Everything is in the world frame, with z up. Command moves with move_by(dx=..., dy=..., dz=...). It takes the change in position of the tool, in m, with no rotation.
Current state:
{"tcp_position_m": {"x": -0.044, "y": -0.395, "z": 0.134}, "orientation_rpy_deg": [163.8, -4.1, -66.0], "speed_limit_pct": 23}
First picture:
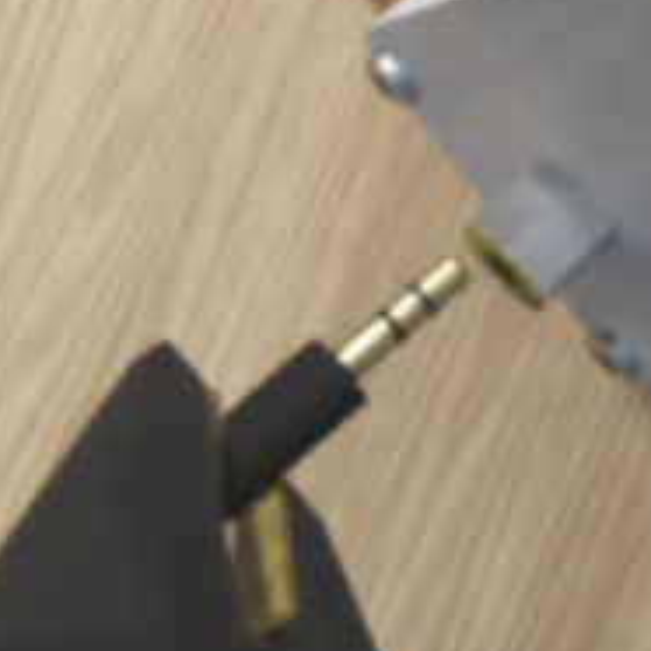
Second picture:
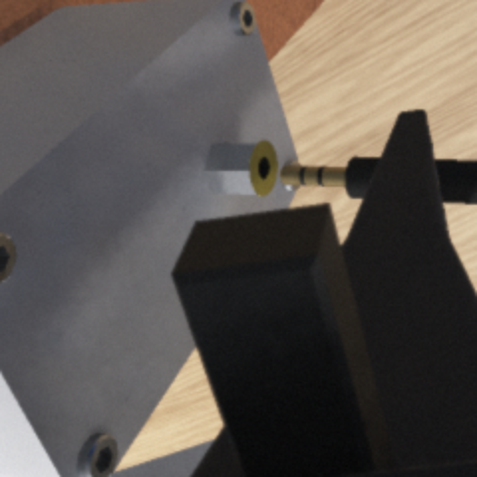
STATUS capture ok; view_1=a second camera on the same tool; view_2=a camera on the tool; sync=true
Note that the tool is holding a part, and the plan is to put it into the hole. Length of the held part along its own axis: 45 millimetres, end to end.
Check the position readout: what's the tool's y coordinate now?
-0.395
